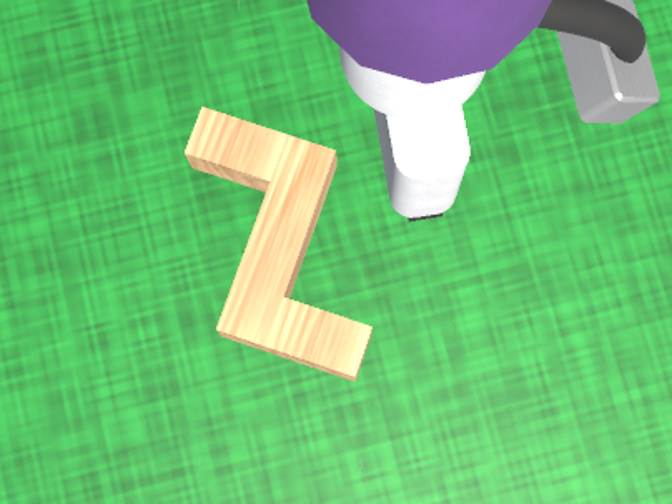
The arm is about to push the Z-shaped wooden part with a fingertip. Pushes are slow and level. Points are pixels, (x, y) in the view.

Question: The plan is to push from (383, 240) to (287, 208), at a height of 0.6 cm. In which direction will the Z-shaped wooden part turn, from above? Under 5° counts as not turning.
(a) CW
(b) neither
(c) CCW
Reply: c
